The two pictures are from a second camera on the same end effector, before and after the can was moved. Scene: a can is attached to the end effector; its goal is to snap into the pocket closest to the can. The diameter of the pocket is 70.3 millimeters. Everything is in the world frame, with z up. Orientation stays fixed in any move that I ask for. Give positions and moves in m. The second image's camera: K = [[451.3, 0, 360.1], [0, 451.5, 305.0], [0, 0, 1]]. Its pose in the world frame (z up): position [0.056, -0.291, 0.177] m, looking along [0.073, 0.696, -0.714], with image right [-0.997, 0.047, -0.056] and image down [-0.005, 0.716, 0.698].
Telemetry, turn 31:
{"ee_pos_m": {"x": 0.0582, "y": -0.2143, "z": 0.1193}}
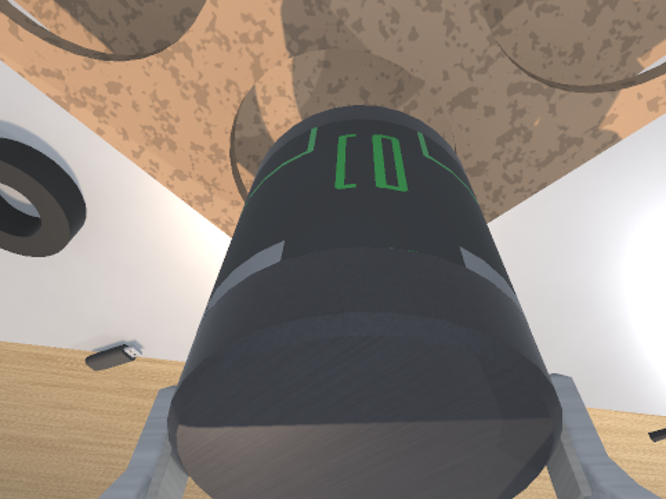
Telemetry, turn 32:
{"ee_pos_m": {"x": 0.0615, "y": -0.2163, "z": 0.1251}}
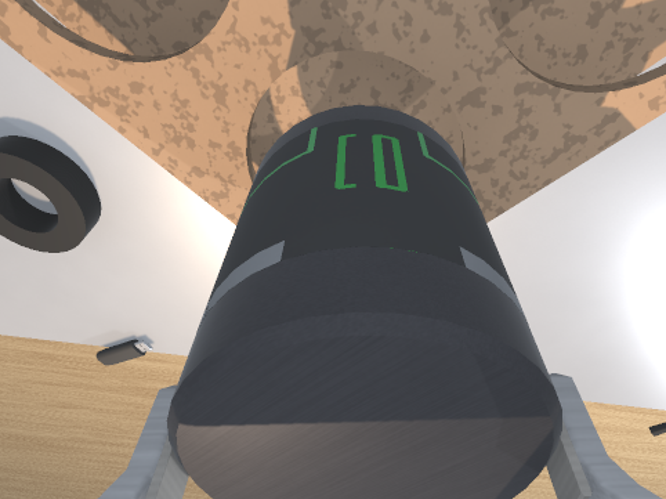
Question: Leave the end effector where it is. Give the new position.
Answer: {"x": 0.0615, "y": -0.2163, "z": 0.1251}
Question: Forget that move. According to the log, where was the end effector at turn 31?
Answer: {"x": 0.0582, "y": -0.2143, "z": 0.1193}
